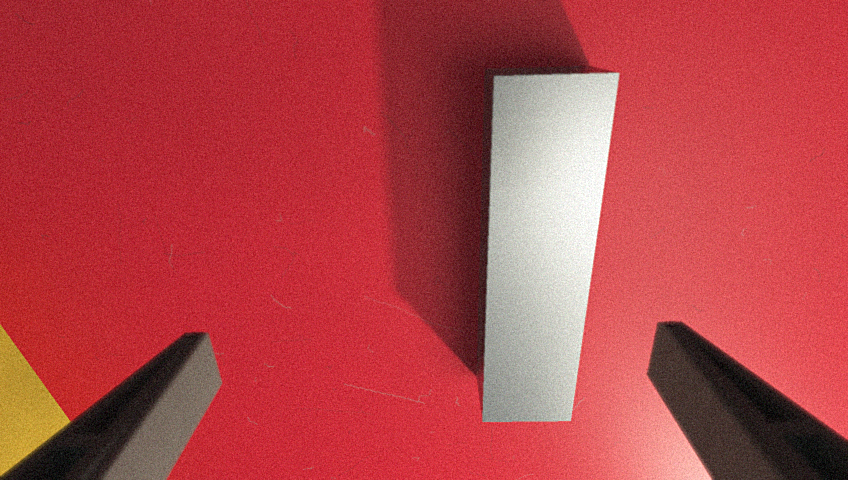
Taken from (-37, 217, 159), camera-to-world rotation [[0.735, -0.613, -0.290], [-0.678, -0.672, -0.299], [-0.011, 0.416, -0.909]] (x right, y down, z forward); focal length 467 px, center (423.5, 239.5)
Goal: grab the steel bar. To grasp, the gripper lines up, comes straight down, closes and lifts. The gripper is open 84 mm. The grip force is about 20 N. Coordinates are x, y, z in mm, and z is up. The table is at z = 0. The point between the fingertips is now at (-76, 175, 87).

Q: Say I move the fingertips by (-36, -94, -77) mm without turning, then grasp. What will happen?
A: The fingers miss it, and close on air.

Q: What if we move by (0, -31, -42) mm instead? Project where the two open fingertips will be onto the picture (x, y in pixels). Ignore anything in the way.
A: (359, 329) and (646, 323)
